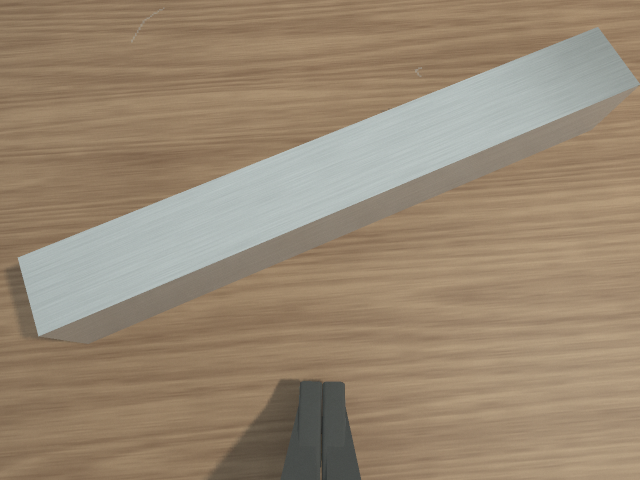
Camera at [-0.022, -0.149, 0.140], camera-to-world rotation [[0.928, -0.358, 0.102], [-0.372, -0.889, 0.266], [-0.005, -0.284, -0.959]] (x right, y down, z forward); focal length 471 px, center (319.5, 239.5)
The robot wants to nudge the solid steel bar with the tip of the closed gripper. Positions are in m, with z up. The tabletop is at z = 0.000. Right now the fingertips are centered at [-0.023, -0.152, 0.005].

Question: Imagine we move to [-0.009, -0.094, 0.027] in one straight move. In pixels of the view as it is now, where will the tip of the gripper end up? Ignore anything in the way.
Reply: [288, 157]

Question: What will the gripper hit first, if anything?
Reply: The solid steel bar

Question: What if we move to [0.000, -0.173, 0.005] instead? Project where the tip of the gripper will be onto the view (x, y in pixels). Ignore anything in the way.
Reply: [434, 435]

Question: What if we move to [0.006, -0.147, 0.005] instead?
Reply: [411, 334]

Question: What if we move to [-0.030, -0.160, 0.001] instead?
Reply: [308, 429]
